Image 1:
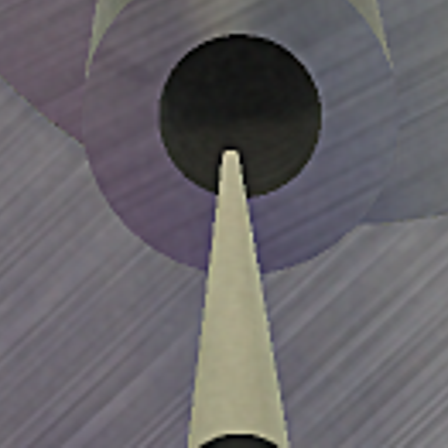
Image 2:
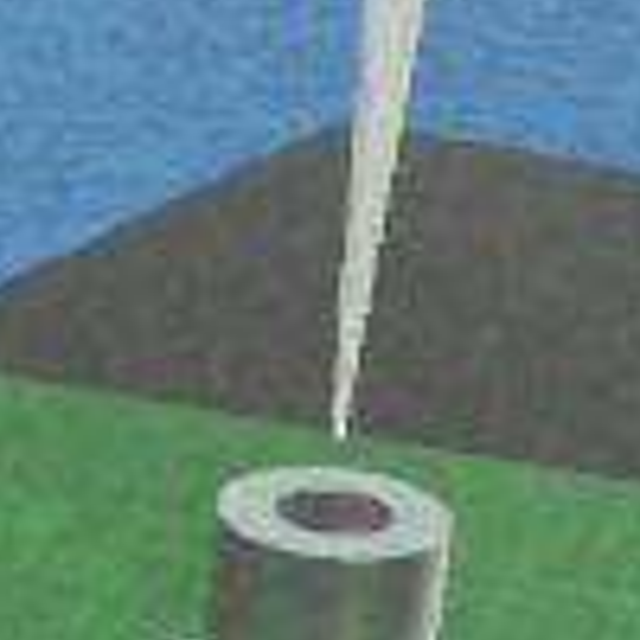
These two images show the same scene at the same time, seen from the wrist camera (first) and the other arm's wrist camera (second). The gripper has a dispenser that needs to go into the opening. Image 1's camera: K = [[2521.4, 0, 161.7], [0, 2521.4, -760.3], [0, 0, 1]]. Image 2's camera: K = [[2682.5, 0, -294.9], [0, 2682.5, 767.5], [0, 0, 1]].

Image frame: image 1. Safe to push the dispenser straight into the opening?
Yes. It's lined up and straight, so push it straight in.
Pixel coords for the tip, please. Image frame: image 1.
(230, 158)
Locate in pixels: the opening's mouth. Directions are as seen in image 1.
(240, 116)
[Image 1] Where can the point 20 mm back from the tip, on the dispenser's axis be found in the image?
(233, 277)
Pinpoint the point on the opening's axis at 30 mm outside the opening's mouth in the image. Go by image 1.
(245, 289)
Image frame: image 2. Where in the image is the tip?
(337, 435)
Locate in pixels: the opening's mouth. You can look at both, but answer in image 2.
(333, 511)
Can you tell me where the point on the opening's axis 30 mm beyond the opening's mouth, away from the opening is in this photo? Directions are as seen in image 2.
(372, 212)
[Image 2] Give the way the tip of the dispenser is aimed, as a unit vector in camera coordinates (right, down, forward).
[-0.01, 0.88, 0.48]
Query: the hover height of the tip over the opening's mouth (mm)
7.7
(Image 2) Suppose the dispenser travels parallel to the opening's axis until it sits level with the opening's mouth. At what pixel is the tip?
(328, 508)
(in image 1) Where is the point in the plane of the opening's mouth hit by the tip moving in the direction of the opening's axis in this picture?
(229, 119)
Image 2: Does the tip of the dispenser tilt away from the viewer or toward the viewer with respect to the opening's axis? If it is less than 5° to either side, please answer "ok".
ok
